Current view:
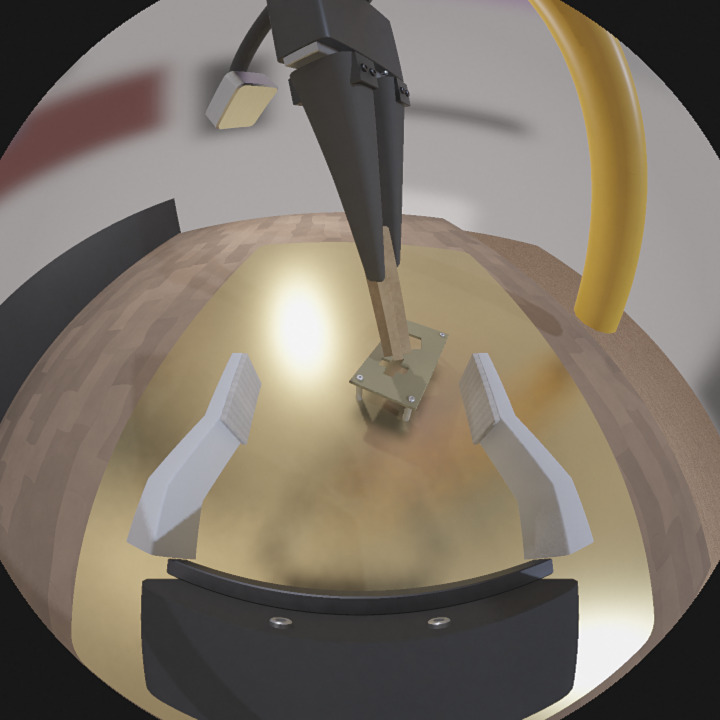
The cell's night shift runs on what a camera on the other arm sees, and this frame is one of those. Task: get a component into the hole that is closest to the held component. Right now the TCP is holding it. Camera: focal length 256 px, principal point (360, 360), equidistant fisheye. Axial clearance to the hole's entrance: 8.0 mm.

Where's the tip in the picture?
(397, 353)
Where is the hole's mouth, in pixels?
(393, 366)
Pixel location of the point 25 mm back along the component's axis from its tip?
(392, 323)
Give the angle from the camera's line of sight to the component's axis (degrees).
58 degrees
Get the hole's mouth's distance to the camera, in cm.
19.2 cm
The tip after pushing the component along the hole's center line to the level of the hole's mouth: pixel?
(396, 361)
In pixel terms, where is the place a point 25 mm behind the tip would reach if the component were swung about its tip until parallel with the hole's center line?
(402, 326)
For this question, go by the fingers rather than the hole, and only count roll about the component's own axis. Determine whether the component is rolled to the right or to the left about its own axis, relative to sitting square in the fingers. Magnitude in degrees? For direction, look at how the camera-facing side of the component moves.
Right, 26 degrees
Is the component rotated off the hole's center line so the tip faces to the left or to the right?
Right
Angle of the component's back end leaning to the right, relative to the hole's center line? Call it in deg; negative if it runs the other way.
-17
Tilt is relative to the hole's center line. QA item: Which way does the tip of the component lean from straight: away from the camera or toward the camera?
The tip leans 7° toward the camera.
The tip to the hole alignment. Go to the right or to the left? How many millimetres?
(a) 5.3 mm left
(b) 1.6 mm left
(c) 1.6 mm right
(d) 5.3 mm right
b
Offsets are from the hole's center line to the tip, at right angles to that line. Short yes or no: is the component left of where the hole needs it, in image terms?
No
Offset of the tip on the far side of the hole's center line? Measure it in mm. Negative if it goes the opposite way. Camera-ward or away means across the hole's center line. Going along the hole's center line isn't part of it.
5.5
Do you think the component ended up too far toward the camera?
No
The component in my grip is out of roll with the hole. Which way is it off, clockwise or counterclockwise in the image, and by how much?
Counterclockwise, by 26°.
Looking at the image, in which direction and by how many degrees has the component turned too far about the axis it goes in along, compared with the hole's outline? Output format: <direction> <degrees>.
counterclockwise 26
